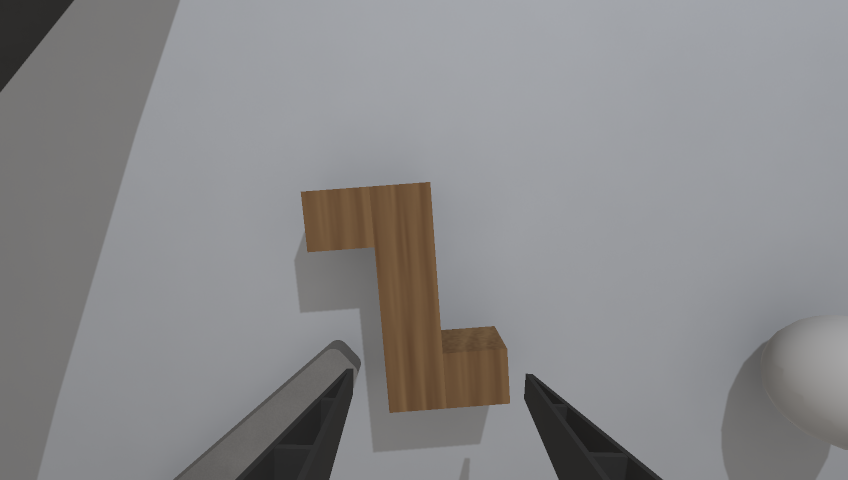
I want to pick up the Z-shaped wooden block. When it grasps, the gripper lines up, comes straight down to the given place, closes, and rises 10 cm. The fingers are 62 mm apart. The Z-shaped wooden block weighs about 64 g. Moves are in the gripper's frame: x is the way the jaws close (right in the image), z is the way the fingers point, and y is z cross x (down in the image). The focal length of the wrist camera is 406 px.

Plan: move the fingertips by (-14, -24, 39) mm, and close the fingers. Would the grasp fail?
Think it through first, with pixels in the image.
Open fingertips: (336, 288) and (474, 293)
Their height above the table: 14 mm
Way in: clear.
The fingers overlap it by 15 mm from their tips.
Width at the pads: 25 mm
Once gripped, the pads press on it about 5° from head-on.
Weight: about 64 g
Center of mass: (409, 292), 1 mm horizontally from the middle of where it's gripped
The pads can hold that.
Answer: No

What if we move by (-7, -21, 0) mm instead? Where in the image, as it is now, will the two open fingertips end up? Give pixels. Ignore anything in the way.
(335, 324) and (510, 329)

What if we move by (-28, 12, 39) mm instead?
(304, 364) and (440, 368)
